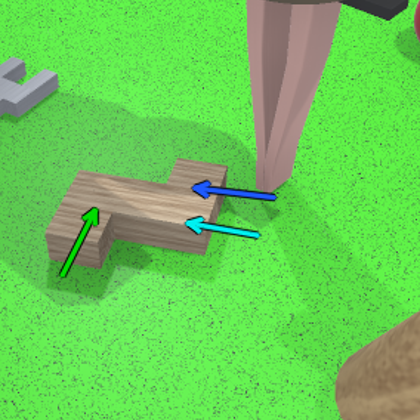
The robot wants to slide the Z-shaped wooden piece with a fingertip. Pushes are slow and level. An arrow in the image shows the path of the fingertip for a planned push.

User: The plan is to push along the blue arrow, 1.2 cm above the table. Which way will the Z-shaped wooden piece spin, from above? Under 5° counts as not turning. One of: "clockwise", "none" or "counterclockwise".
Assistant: counterclockwise

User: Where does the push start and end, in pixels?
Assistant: From (273, 197) to (195, 188)
